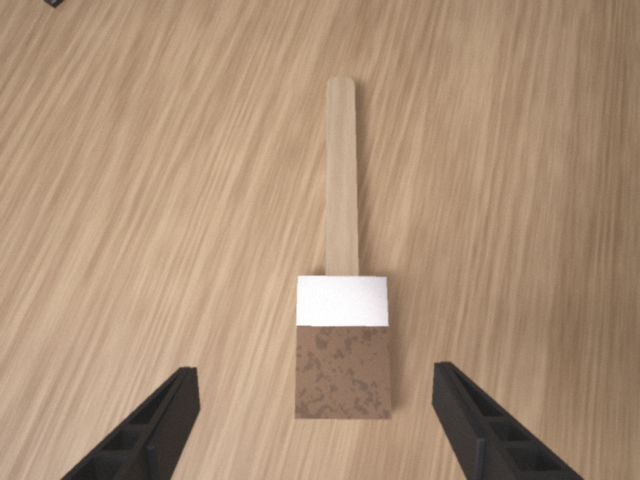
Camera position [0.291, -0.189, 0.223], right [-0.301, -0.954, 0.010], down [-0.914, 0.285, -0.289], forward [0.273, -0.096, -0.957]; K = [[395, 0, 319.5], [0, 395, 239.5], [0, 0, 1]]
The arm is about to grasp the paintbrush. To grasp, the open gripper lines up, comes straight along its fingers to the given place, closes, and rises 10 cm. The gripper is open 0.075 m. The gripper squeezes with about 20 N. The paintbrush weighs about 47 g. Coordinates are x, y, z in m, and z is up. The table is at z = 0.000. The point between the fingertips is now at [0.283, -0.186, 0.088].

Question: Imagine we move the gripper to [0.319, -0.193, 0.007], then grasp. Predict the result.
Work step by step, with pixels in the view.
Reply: Open fingertips: [238, 306] and [377, 304]
Their height above the table: 0.007 m
Way in: a finger hits the paintbrush at [384, 325].
Answer: A finger hits the paintbrush on the way in.
